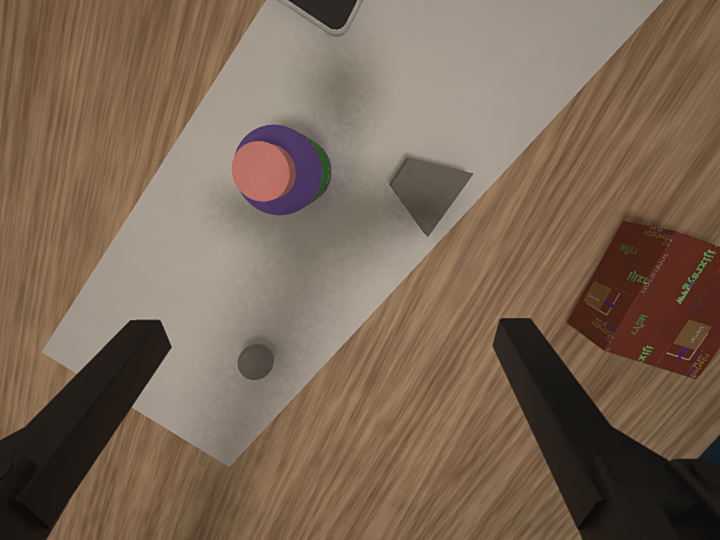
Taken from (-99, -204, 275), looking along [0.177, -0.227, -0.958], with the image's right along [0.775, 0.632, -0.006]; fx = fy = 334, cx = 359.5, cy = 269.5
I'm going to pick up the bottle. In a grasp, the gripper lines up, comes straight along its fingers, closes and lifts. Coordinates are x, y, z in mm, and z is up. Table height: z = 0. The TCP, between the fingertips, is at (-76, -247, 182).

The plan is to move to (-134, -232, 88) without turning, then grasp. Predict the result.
It's held firmly, and lifts cleanly.

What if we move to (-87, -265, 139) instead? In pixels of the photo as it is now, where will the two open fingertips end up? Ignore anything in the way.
(181, 303) and (411, 302)

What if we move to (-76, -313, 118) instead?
(172, 363) and (360, 362)
